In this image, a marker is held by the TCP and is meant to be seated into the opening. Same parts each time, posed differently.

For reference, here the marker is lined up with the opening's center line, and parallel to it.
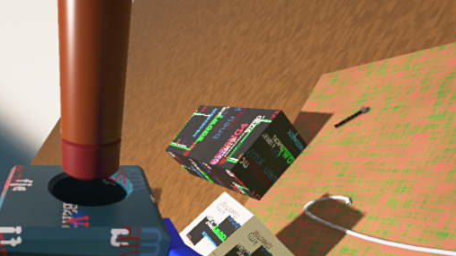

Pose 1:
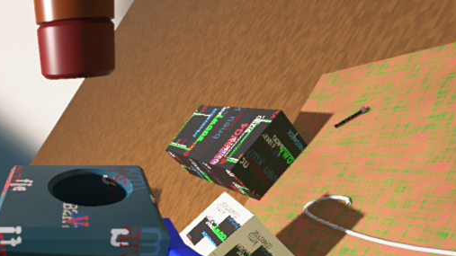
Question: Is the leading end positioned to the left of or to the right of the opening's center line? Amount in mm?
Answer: Left, 3 mm
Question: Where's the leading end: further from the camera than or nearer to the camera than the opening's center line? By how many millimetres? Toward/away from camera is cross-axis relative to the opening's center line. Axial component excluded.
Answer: Nearer, 8 mm
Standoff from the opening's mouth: 29 mm

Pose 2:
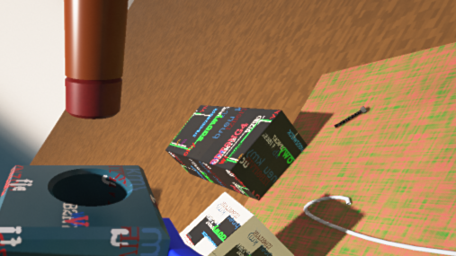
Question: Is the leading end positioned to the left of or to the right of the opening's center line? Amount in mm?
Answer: 0 mm
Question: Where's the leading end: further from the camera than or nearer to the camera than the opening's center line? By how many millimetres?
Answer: Further, 13 mm
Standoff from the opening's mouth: 16 mm

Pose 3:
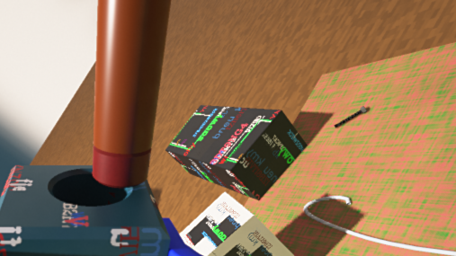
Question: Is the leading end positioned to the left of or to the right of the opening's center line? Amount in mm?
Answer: Right, 8 mm
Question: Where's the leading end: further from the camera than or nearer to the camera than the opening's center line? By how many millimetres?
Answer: Further, 3 mm
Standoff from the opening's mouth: 2 mm

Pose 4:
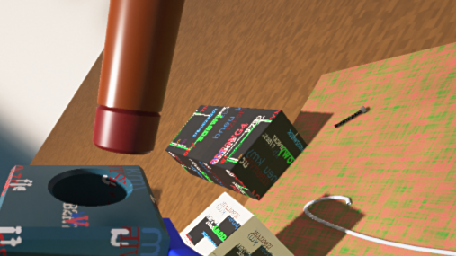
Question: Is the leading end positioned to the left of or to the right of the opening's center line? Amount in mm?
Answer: Right, 8 mm
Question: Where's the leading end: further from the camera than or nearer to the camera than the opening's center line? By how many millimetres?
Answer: Nearer, 3 mm
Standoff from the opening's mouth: 12 mm
